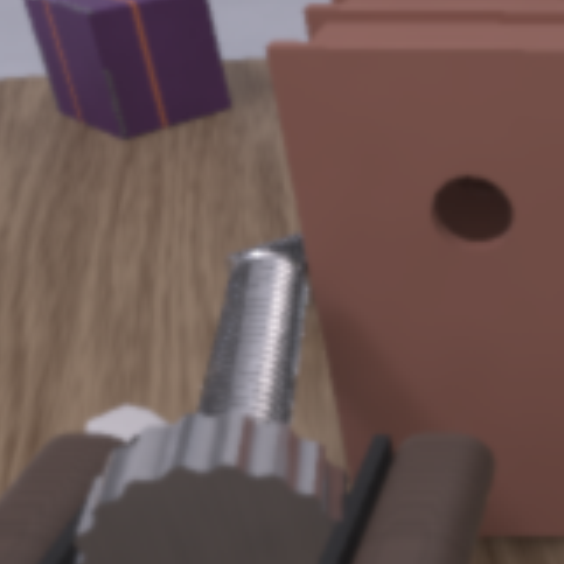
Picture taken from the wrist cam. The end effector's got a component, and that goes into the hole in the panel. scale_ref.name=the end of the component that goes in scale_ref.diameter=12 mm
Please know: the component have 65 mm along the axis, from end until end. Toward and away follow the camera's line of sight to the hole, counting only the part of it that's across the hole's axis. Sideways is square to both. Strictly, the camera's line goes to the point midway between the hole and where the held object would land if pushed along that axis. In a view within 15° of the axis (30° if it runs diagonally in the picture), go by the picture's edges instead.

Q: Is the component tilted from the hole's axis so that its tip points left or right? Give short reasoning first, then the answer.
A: Tip at [269, 282]
50 mm back along its center line: [233, 480]
If it were straight, that would be at [150, 478]
The difference has a component of 76.8 px right
At about 8.82 px/mm, that's 76.8 / 8.82 = 8.7 mm
Its rear end leans asin(8.7 / 50) = 10° that way, so its tip points left
Answer: left
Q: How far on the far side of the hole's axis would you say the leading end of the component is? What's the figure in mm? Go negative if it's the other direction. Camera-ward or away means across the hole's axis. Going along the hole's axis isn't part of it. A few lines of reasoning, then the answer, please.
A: Tip at [269, 282], hole at [472, 214]
Gap along the axis ≈ 7.1 mm
Pushed straight in, it lands at [281, 262]
Its miss has a component of 123.5 px away from the camera
Scale that way ≈ 5.36 px/mm
Offset = 123.5 / 5.36 = 23.0 mm
Answer: +23.0
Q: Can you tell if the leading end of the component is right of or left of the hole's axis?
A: left
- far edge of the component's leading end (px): [257, 311]
